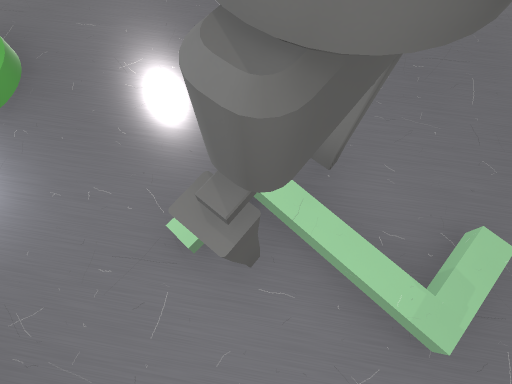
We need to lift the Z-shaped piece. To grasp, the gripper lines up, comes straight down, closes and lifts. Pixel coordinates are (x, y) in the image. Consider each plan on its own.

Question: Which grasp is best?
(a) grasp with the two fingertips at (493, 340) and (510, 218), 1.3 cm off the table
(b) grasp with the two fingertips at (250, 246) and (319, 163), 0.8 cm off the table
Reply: (b)

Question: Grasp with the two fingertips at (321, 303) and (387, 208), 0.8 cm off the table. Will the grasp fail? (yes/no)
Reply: no

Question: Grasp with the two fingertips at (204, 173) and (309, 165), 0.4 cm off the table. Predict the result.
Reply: It slips out as the fingers close.

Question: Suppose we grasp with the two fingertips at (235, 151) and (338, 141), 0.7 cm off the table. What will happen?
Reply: A finger catches its edge, and pushes it aside.

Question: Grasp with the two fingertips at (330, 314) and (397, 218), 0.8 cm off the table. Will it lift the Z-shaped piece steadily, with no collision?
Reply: Yes.

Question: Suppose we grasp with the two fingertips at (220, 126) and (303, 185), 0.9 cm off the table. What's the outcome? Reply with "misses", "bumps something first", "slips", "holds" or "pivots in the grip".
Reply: bumps something first
